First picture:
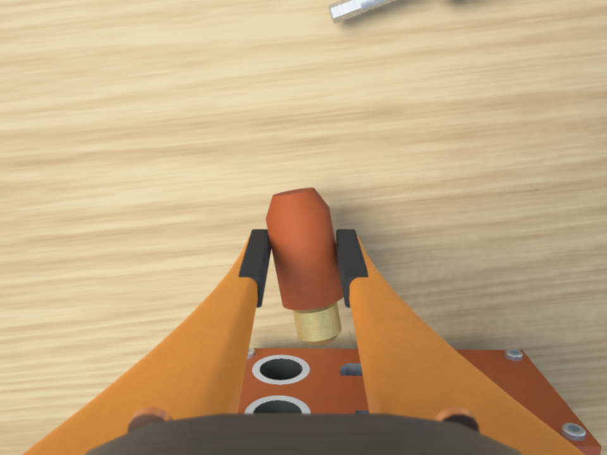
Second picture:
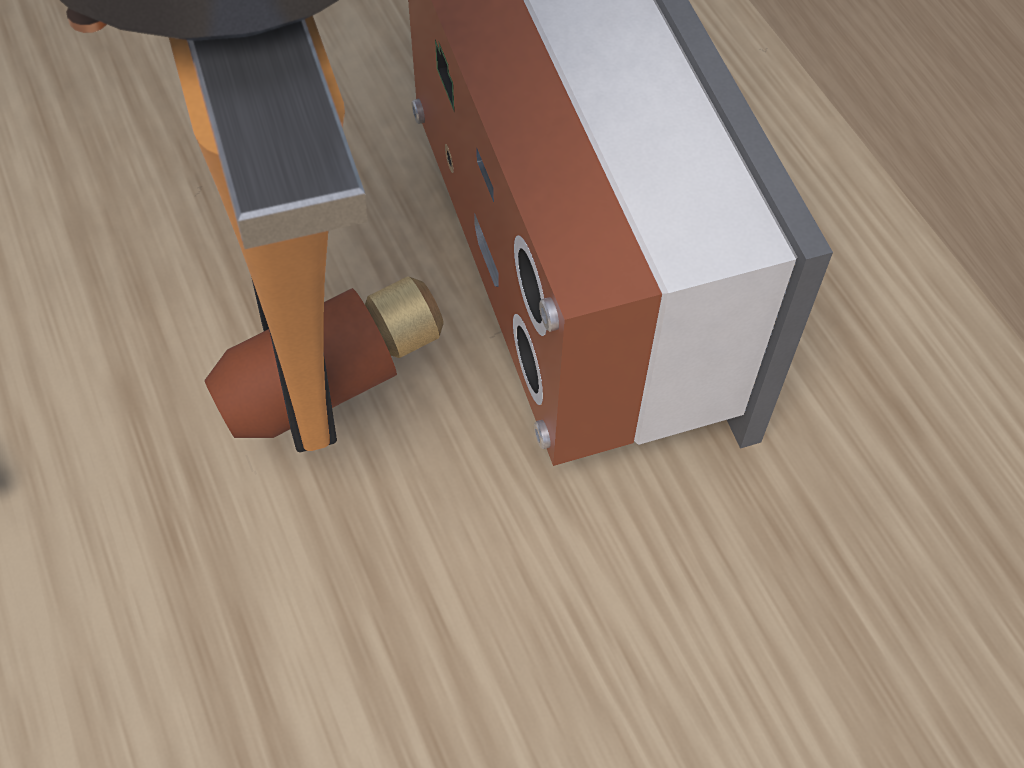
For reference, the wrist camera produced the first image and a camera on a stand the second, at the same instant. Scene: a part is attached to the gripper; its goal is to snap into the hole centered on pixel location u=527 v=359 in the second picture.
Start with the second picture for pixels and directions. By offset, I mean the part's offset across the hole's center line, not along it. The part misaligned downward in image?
No
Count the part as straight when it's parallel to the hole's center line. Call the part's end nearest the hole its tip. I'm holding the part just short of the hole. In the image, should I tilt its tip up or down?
Down
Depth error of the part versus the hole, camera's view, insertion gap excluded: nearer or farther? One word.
nearer
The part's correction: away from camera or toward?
Away from the camera.
